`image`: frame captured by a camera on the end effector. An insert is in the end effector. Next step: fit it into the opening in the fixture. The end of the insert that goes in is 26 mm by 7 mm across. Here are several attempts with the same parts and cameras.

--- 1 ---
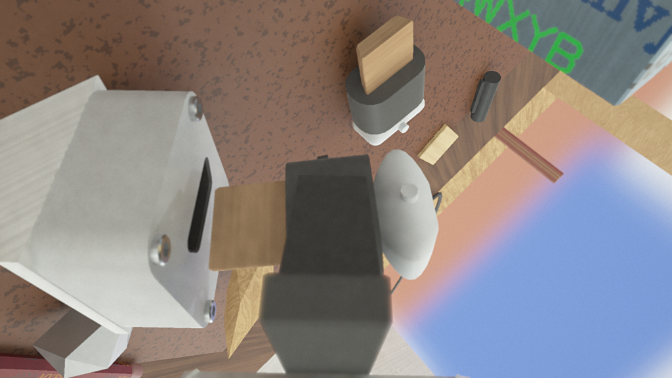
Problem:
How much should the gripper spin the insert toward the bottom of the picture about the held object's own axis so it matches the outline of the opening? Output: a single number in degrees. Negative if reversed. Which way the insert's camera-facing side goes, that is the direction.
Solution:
0

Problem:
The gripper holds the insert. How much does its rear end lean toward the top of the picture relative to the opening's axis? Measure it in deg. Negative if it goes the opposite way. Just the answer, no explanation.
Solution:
7
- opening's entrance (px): [201, 206]
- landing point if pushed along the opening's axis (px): [198, 231]
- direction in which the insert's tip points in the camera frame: [-0.99, 0.10, 0.02]

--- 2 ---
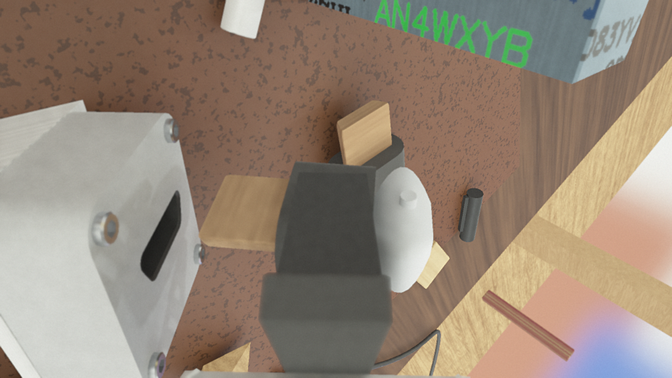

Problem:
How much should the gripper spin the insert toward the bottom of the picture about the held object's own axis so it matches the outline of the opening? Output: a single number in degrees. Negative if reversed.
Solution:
-7

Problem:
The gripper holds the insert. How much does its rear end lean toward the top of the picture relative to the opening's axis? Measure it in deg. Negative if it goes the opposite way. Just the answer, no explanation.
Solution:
-4
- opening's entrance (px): [164, 235]
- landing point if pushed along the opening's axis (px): [177, 210]
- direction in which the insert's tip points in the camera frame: [-0.99, -0.07, 0.09]

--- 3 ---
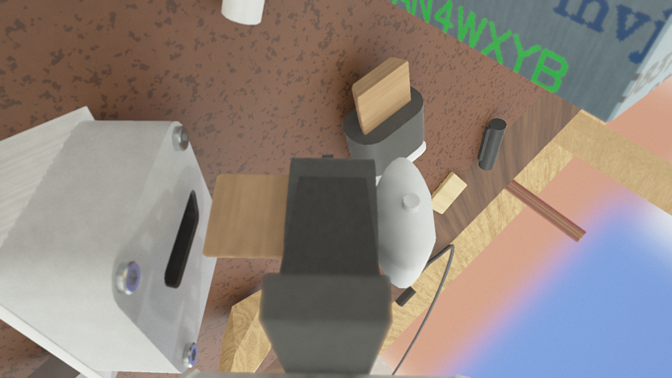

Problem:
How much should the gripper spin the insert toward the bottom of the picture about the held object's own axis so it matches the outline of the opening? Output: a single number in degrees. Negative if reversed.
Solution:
-8

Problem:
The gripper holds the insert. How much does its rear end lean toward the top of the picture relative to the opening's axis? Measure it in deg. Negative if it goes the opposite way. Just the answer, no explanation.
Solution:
0
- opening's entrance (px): [184, 240]
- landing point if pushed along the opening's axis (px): [187, 217]
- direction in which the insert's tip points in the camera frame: [-1.00, -0.02, 0.01]

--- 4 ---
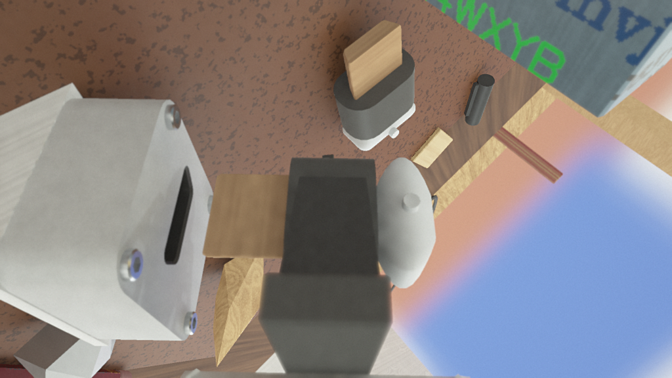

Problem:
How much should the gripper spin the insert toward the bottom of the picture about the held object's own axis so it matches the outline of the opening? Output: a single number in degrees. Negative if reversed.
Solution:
0

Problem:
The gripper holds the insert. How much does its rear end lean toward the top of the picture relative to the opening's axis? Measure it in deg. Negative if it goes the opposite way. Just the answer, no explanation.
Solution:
0
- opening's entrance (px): [180, 217]
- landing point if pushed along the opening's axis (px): [180, 217]
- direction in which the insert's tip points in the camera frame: [-1.00, -0.02, 0.01]

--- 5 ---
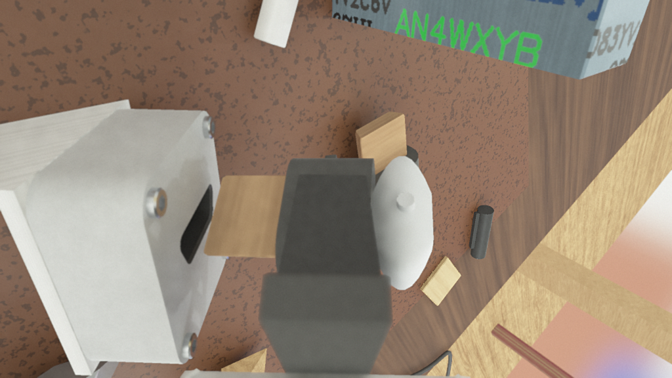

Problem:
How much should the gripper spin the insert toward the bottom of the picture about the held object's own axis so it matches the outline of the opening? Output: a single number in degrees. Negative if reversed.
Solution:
-27

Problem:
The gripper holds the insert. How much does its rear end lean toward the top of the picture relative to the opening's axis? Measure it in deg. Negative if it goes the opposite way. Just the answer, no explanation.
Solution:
1
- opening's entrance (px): [199, 224]
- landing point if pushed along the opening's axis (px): [202, 217]
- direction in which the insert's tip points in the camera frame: [-0.99, -0.01, 0.14]

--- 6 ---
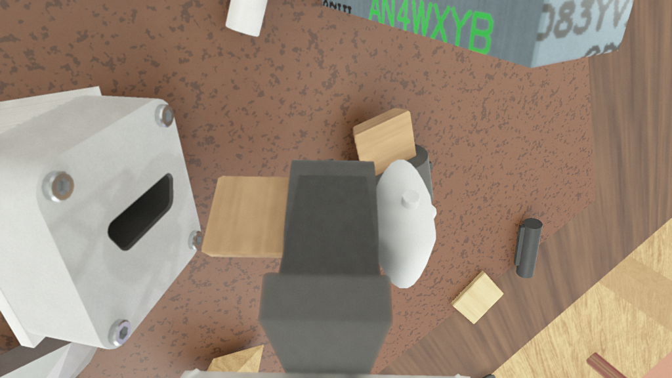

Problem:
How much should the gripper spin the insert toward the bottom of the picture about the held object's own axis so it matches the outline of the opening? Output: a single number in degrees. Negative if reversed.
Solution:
-20

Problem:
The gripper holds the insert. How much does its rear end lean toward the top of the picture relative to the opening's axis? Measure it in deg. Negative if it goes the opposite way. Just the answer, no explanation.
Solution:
6
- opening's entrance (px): [146, 212]
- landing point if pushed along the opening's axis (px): [152, 210]
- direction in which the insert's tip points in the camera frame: [-1.00, -0.02, 0.01]

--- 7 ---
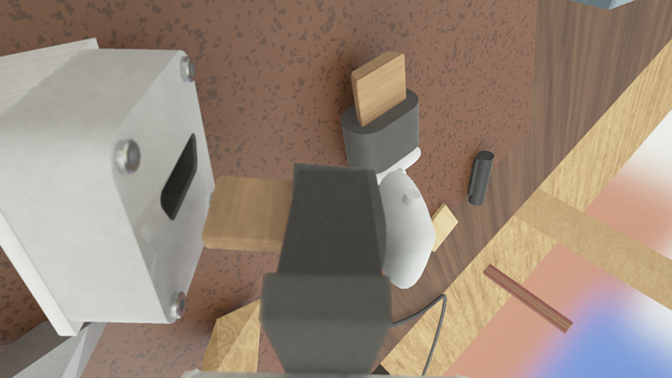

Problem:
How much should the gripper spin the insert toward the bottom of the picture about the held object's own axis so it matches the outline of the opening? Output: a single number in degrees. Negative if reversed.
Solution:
1

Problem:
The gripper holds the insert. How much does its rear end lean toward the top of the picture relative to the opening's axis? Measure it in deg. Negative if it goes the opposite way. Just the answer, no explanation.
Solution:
-3
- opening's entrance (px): [182, 176]
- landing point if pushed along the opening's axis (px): [187, 212]
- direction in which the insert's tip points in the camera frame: [-0.99, -0.08, -0.12]

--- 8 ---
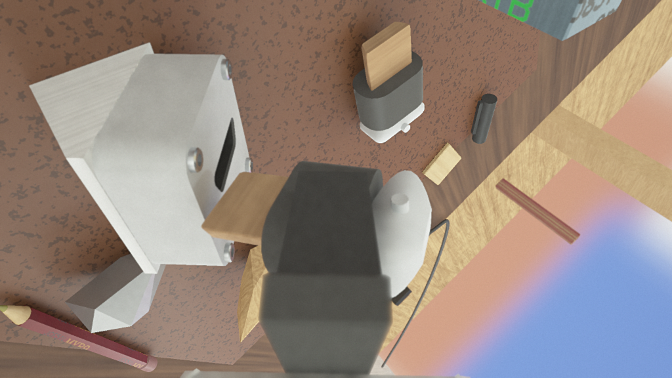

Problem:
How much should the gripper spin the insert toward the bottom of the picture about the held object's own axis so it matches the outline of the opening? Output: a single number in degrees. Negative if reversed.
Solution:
8

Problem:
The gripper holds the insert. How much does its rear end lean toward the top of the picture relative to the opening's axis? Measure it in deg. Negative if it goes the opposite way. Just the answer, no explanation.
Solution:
-5
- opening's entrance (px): [226, 156]
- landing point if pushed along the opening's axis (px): [212, 204]
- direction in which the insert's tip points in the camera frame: [-0.95, -0.12, 0.30]
